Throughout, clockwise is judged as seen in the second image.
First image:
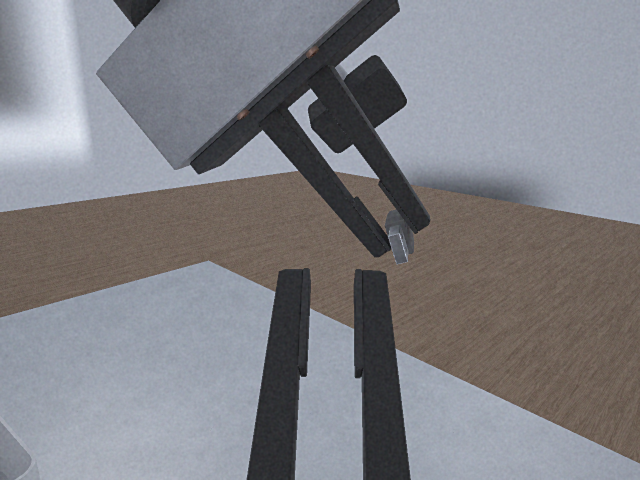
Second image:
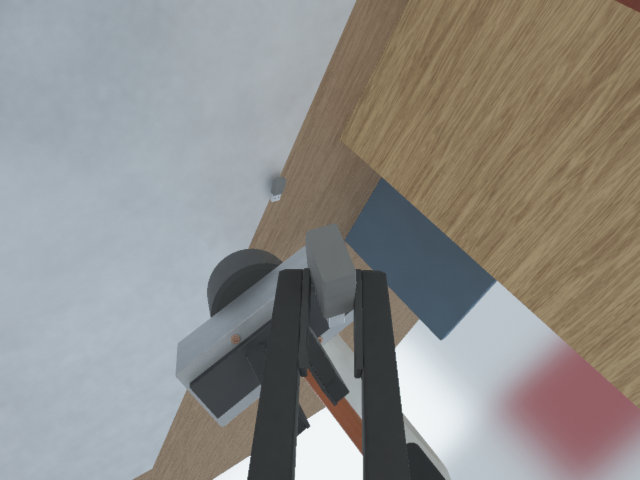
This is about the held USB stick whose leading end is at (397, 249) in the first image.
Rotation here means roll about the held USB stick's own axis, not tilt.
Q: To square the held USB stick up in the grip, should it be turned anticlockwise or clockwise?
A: clockwise

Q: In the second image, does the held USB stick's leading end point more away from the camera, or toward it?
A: away

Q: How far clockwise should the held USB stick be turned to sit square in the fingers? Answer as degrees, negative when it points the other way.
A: 19.8
